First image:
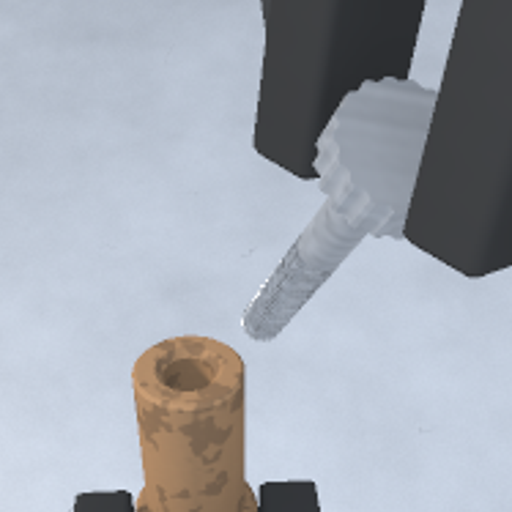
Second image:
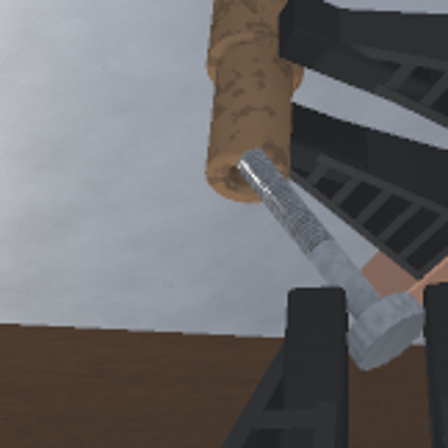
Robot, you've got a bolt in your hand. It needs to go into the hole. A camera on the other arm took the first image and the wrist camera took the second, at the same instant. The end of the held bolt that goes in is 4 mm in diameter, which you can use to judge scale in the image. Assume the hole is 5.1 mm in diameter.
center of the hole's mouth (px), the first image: (188, 368)
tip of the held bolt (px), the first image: (260, 322)
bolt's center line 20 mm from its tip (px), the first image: (341, 223)
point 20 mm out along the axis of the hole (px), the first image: (177, 174)
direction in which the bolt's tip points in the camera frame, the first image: [-0.22, 0.22, 0.95]
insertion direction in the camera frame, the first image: [0.04, 0.69, 0.72]
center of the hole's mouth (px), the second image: (247, 179)
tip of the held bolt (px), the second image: (250, 159)
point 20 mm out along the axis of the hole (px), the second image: (237, 310)
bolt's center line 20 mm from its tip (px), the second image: (342, 275)
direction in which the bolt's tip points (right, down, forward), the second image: [-0.60, -0.71, 0.37]
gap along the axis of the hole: 3 mm
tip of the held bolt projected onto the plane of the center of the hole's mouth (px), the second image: (251, 141)
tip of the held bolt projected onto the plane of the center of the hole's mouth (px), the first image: (260, 346)
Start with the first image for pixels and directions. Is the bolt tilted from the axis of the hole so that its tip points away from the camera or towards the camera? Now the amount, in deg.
31° away
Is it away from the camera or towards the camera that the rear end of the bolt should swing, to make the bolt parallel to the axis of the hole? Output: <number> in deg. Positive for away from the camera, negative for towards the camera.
31
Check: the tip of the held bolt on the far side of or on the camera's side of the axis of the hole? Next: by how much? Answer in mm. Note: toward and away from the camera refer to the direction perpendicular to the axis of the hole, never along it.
3 mm to the far side
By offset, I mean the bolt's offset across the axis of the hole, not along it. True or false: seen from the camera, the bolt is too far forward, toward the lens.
False
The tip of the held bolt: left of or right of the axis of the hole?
right
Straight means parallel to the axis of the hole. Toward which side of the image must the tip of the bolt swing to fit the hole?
Right
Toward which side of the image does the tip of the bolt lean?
Left
